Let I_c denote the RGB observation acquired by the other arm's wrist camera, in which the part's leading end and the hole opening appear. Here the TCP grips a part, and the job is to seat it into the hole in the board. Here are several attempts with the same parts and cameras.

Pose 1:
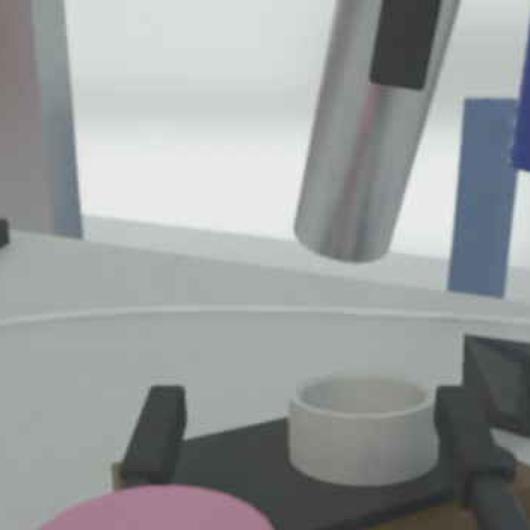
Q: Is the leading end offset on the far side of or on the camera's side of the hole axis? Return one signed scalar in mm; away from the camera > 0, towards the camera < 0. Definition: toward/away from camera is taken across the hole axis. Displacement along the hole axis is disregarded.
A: 5
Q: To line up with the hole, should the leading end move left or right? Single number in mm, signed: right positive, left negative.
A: 4
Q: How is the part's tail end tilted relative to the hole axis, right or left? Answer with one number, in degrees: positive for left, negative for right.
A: -13

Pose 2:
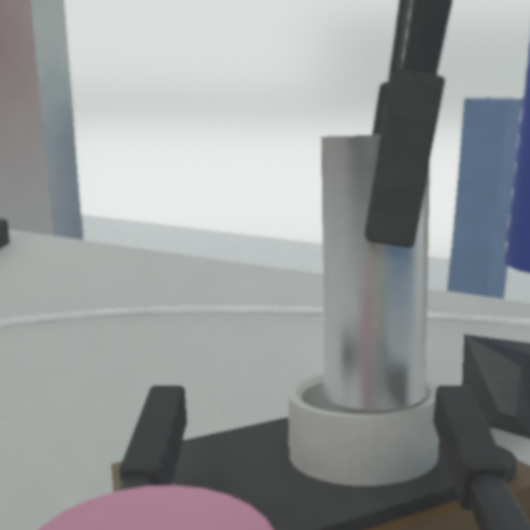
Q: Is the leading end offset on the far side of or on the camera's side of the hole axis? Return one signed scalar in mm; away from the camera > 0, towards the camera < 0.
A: -4
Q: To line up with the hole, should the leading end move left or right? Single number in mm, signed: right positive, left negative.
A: -2
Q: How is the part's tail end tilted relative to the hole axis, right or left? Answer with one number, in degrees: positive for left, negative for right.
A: 0

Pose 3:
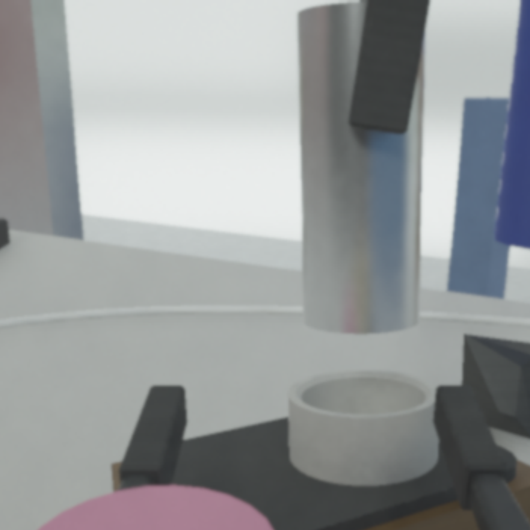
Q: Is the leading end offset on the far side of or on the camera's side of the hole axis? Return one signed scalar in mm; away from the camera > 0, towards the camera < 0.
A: -17
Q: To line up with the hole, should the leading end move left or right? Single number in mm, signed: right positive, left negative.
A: 0
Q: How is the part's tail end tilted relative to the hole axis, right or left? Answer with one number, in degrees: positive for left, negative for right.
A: 0

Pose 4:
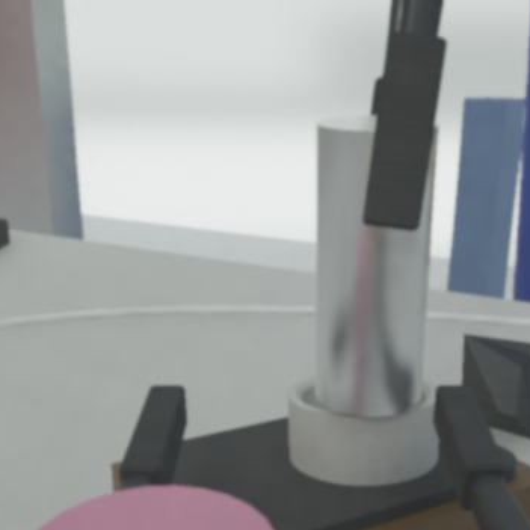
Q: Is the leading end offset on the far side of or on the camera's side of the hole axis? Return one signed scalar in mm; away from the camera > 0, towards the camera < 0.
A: -9
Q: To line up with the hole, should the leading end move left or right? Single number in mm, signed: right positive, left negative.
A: -1
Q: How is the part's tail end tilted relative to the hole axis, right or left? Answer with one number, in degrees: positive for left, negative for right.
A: -2

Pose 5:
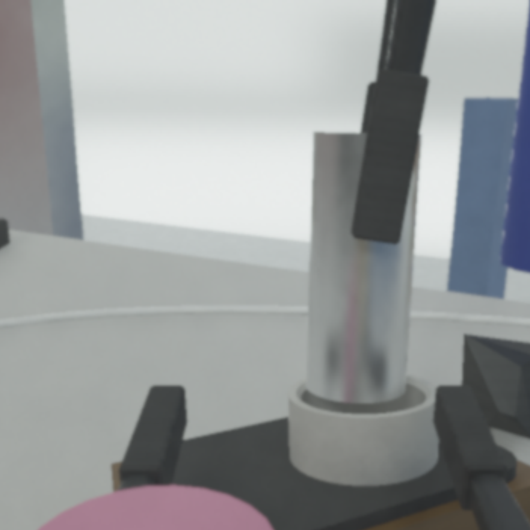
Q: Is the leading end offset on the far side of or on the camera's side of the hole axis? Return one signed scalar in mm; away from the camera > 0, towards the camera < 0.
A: -1
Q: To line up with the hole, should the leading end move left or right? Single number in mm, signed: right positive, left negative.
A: 1
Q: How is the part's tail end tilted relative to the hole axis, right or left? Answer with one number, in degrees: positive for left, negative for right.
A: -3

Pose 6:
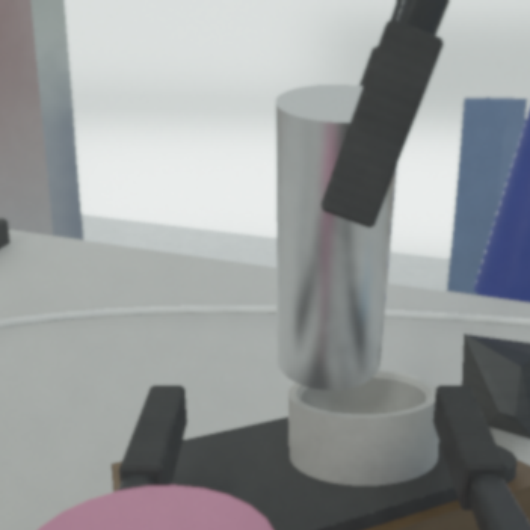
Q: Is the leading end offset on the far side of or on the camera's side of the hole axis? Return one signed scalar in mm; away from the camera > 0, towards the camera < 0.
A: -6
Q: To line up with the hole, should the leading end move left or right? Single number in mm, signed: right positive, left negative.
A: 6
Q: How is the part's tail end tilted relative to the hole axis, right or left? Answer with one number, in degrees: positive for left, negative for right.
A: -3

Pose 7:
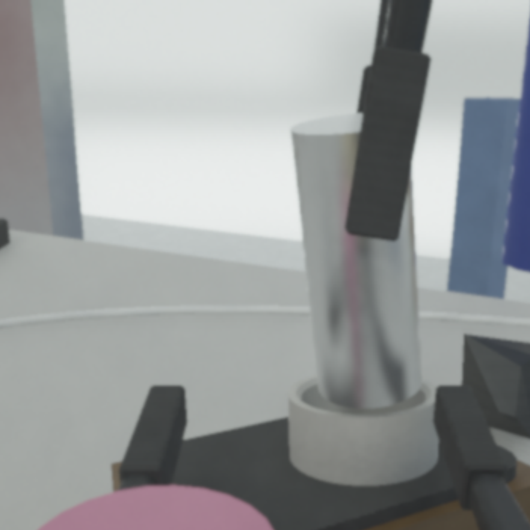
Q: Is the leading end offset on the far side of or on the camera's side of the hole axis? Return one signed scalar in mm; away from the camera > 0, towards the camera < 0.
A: -6
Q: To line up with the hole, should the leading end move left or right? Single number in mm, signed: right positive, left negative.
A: -1
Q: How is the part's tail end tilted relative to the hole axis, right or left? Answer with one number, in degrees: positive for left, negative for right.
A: 4

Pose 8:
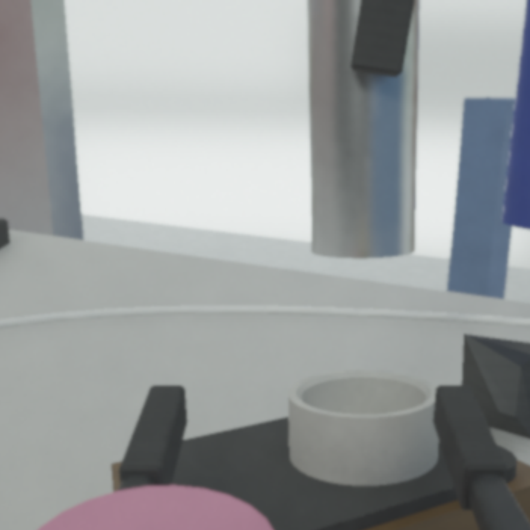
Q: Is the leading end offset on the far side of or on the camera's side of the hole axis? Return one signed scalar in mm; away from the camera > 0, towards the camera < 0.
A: 0
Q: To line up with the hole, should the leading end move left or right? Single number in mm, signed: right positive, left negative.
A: 0
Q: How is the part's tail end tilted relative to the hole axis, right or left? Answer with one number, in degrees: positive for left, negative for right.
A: 0
